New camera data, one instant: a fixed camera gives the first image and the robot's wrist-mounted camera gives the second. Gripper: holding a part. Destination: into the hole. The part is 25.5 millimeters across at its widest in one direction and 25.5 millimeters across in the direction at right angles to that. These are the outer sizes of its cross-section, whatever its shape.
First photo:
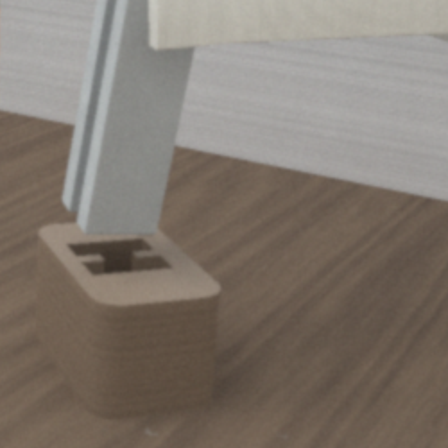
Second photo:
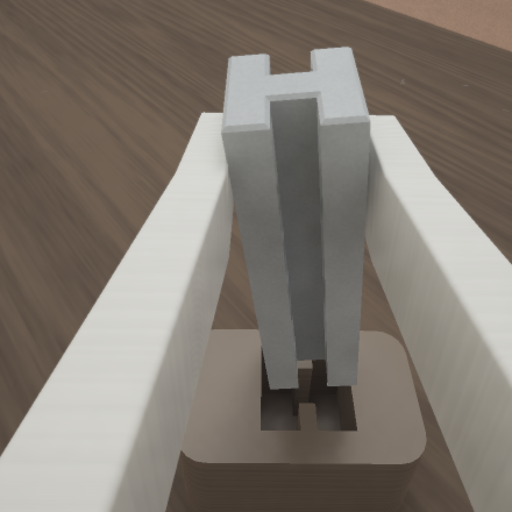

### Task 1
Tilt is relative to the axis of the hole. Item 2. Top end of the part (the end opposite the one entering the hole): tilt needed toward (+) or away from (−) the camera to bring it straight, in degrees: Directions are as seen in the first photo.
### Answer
-4°
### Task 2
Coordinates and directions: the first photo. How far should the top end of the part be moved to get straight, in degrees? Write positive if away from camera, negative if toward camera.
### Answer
+4°
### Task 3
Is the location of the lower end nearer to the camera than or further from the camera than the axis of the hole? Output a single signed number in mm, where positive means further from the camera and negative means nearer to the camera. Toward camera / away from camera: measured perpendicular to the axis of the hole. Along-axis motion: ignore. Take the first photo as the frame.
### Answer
-0.9
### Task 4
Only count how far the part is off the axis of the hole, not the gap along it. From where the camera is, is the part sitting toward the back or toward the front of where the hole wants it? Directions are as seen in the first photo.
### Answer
front
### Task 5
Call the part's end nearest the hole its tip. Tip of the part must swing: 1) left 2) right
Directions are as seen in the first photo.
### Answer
2
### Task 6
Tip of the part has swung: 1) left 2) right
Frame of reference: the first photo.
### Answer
1
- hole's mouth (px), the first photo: (118, 255)
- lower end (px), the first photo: (107, 219)
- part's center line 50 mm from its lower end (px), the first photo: (134, 81)
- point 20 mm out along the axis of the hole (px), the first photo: (121, 201)
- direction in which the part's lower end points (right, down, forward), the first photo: [-0.17, 0.92, 0.36]
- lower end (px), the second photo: (310, 348)
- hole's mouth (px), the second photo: (306, 385)
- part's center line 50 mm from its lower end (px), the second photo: (303, 245)
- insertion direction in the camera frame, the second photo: [-0.02, 0.81, 0.59]
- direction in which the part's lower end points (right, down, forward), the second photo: [0.09, 0.75, 0.66]
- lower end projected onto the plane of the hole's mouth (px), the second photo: (307, 372)
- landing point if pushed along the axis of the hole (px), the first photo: (106, 256)
